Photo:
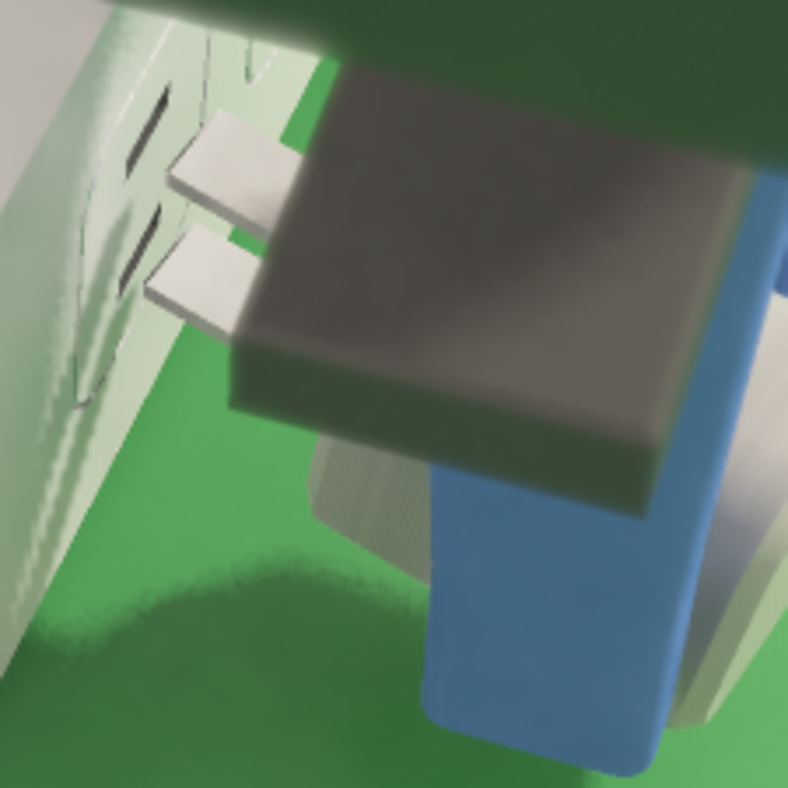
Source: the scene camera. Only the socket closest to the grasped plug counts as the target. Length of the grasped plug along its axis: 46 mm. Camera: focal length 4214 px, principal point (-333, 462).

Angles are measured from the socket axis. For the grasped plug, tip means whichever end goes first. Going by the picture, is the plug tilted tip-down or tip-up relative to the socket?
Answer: tip-up
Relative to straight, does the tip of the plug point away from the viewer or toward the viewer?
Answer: away
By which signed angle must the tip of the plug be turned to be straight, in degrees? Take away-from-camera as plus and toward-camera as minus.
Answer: -2°
